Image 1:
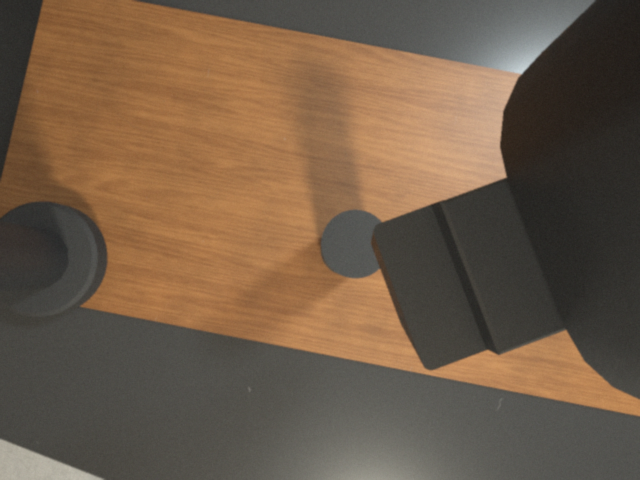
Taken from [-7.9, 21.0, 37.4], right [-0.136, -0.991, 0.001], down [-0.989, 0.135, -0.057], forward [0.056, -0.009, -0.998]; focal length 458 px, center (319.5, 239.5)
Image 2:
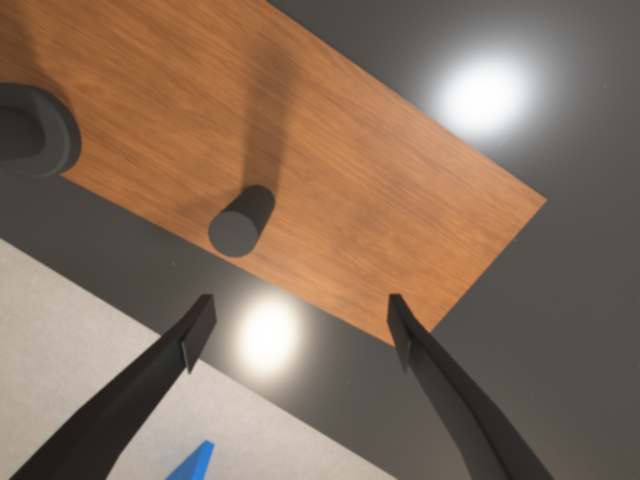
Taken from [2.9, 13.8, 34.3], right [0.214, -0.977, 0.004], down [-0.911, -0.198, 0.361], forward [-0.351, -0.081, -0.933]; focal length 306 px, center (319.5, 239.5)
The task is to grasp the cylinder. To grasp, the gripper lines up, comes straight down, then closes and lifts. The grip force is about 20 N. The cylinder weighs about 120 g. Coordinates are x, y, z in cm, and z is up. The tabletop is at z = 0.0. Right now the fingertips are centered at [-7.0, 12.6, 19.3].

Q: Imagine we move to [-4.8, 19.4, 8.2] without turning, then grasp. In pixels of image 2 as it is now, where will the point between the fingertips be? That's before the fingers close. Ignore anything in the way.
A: [237, 199]

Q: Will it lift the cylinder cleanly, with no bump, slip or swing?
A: No.

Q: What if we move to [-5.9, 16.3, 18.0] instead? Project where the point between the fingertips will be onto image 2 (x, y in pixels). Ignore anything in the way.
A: [244, 267]

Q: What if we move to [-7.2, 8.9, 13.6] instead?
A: [353, 276]

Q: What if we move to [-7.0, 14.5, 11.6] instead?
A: [284, 249]

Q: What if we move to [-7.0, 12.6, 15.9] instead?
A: [304, 279]
